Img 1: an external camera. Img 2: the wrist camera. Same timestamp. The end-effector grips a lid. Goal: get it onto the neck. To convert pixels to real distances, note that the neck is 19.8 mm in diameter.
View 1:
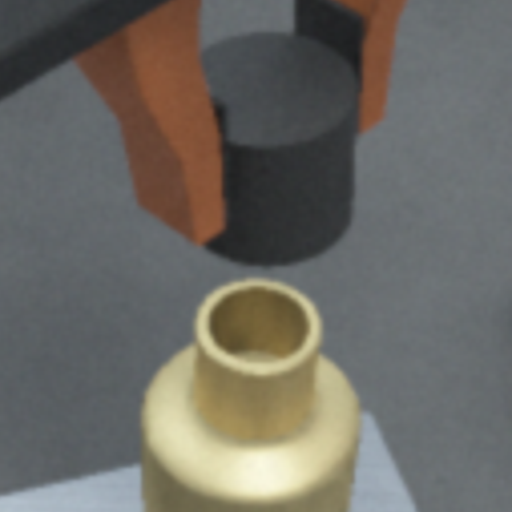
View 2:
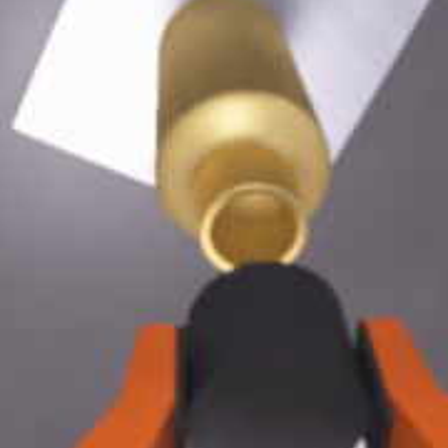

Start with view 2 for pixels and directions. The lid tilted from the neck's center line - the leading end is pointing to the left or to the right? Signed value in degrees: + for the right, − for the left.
1
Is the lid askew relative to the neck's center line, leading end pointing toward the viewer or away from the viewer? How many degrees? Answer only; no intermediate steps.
Away, 4 deg
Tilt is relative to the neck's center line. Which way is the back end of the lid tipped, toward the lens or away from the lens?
Toward the lens
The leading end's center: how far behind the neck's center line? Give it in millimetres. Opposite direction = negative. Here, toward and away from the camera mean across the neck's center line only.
1
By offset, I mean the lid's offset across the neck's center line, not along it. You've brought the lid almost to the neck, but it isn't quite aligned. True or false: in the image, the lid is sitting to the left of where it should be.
True
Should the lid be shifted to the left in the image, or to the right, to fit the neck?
It should be shifted to the right.
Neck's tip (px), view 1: (258, 324)
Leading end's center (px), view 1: (268, 209)
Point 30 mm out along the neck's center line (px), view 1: (268, 185)
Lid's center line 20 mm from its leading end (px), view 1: (266, 100)
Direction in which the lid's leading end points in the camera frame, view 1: [0.04, 0.68, 0.73]
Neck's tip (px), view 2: (253, 233)
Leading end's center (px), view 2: (265, 327)
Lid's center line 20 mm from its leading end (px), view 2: (276, 411)
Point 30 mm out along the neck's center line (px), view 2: (271, 339)
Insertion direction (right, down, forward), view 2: [-0.01, -0.45, 0.89]
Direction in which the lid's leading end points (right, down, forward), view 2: [0.01, -0.39, 0.92]
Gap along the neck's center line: 26 mm
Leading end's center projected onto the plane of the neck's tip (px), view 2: (250, 236)
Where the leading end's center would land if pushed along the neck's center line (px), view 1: (259, 328)
